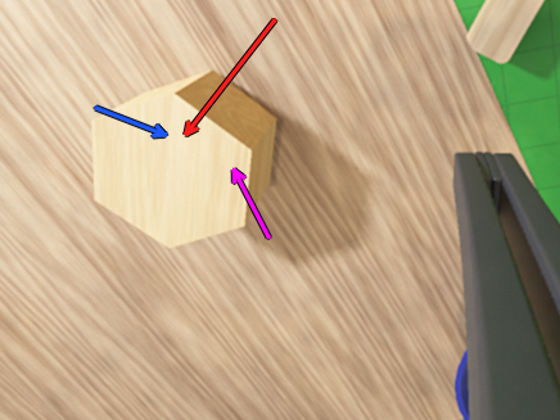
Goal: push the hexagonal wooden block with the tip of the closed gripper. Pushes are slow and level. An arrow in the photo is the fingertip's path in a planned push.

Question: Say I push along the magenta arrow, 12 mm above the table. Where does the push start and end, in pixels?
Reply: From (268, 237) to (234, 170)

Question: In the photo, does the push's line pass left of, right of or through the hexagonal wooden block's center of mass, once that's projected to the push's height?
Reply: Right of it

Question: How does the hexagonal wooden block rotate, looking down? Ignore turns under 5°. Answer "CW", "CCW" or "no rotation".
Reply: CCW
